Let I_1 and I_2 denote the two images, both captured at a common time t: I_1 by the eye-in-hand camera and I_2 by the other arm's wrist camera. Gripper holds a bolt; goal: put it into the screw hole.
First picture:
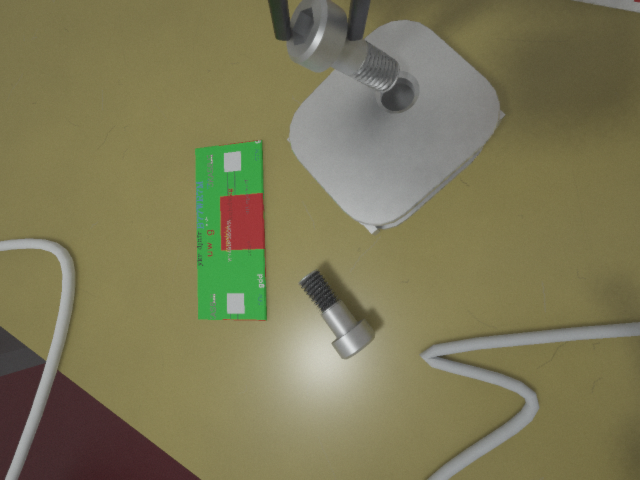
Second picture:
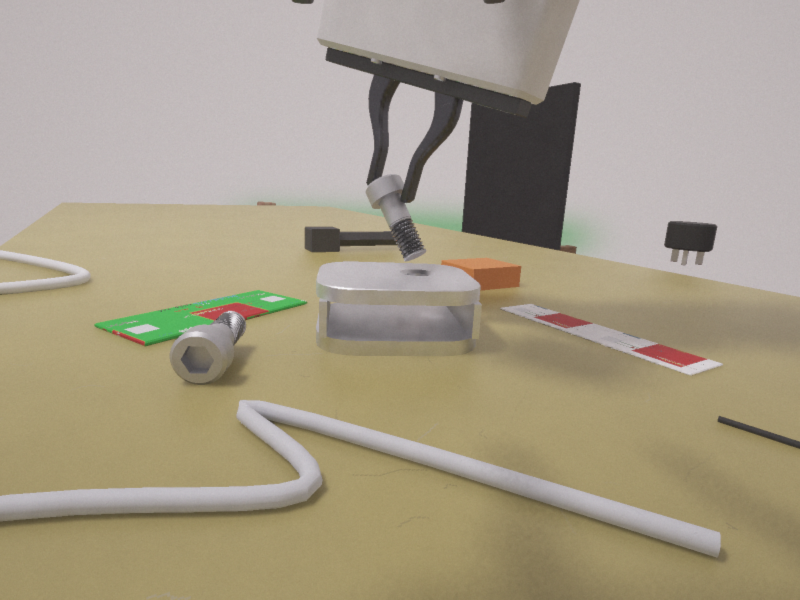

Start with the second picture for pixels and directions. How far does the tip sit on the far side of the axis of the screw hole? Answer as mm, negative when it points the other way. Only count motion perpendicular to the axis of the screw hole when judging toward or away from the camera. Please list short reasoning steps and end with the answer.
The second picture: tip at [415, 256], screw hole at [417, 272]
The first picture: tip at [387, 76], screw hole at [397, 92]
Let g be the gap along the axis, d the offset away from the second picture's camera, and s the offset to the right in the second picture
s ≈ -1.2 mm
In the second picture it looks 7.6 mm out along the axis: 0.98 g + 0.18 d = 7.6
In the first picture it looks 5.9 mm out along the axis: 0.43 g + 0.79 d + 0.43 s = 5.9
Solving: g = 7.0 mm, d = 4.3 mm
Answer: +4.3
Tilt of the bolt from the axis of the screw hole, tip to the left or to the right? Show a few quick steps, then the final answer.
Tip at [415, 256]
30 mm back along its center line: [389, 200]
If it were straight, that would be at [419, 191]
The difference has a component of 29.4 px to the left
At about 2.14 px/mm, that's 29.4 / 2.14 = 13.7 mm
Its top leans asin(13.7 / 30) = 27° that way, so its tip points to the right
Answer: right
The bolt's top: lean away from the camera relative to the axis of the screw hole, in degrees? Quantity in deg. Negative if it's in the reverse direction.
+20
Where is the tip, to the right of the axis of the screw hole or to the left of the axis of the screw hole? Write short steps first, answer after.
Tip at [415, 256], screw hole at [417, 272]
Gap along the axis ≈ 6.9 mm
Pushed straight in, it lands at [414, 270]
Its miss has a component of 2.5 px to the left
Scale that way ≈ 2.13 px/mm
Offset = 2.5 / 2.13 = 1.2 mm
Answer: left
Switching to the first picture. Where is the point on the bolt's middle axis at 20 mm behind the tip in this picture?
[349, 54]
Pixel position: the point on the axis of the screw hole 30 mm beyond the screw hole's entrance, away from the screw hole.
[393, 44]
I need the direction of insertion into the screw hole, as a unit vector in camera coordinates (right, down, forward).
[0.26, 0.03, 0.96]
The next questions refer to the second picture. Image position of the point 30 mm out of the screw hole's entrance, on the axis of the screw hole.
[420, 207]
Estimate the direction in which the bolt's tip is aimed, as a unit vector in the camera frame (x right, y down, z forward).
[0.41, 0.91, -0.11]
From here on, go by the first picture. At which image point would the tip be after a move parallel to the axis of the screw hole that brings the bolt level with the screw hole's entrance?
[388, 85]
